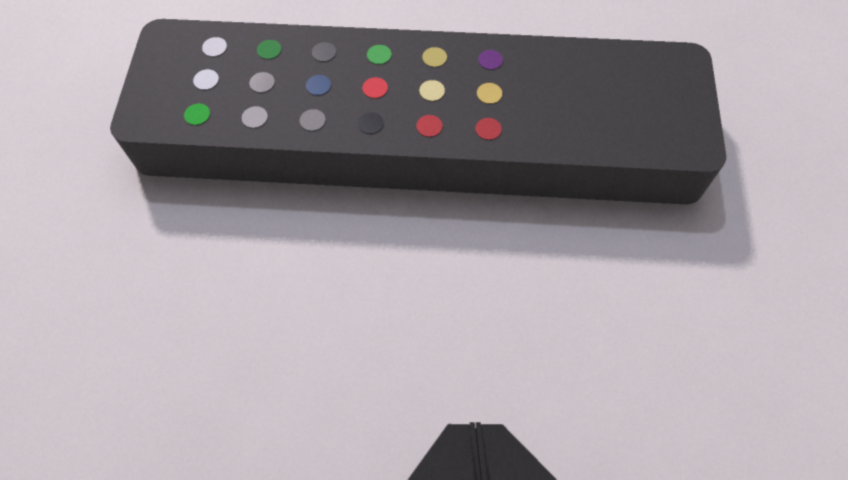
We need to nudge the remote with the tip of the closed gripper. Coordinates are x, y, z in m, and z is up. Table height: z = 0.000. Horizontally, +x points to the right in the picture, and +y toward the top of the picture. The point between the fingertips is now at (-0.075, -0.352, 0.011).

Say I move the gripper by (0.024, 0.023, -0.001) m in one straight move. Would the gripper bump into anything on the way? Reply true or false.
false
